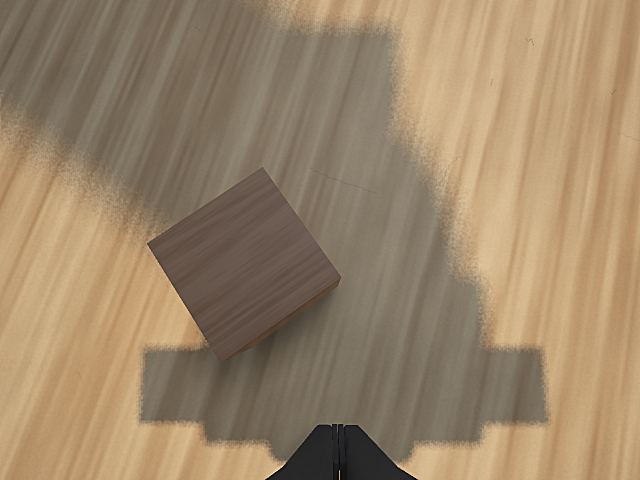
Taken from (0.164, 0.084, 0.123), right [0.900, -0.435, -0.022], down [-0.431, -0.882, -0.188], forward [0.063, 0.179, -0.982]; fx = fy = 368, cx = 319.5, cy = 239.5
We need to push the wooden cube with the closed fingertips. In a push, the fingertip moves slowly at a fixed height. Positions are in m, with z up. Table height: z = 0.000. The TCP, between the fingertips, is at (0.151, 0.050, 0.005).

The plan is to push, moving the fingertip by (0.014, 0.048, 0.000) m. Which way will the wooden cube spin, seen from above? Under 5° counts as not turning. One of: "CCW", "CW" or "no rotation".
CCW
